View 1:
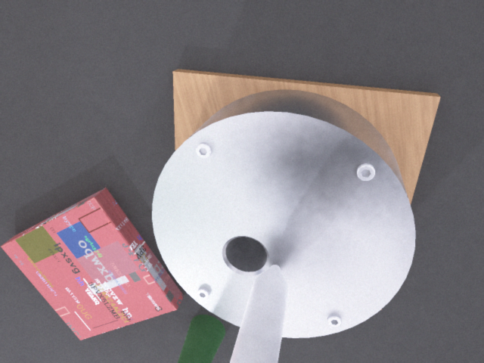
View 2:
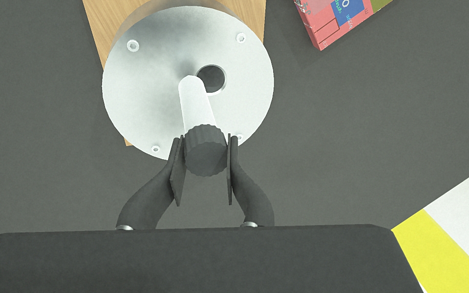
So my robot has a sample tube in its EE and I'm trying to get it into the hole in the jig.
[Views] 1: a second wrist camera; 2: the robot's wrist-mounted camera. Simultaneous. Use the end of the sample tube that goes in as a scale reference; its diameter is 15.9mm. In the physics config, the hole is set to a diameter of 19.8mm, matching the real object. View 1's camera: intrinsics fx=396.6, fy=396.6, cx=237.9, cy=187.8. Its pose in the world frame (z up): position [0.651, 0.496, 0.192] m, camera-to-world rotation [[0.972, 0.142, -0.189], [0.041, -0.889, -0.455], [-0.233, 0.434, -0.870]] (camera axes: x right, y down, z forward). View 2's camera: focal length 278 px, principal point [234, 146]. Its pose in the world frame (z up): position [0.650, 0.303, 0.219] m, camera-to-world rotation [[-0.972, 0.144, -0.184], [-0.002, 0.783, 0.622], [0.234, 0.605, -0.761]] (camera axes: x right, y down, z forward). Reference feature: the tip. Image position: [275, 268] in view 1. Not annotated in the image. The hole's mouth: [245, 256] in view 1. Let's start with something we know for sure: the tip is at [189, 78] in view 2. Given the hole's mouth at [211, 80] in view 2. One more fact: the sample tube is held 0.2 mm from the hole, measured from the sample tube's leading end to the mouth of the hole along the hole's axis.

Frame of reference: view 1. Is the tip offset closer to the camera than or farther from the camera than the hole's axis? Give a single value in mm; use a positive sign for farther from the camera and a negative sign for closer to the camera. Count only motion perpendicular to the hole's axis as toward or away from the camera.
0.8
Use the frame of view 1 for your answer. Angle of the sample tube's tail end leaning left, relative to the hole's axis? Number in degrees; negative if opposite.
-1
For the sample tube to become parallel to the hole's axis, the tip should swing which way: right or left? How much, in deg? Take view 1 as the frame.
right, 1°
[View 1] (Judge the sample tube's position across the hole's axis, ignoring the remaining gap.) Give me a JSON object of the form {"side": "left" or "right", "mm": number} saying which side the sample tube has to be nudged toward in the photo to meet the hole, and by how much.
{"side": "left", "mm": 14.8}
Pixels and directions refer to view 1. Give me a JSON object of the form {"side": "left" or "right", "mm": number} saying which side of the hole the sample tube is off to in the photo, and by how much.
{"side": "right", "mm": 14.8}
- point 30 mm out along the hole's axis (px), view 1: [229, 300]
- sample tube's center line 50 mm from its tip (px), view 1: [255, 355]
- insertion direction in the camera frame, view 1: [0.23, -0.43, 0.87]
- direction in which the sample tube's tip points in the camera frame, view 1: [0.22, -0.44, 0.87]
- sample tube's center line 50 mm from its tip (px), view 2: [198, 118]
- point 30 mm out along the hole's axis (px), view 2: [219, 102]
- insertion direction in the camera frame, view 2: [-0.23, -0.61, 0.76]
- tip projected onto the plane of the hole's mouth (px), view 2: [189, 77]
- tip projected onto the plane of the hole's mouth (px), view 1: [275, 267]
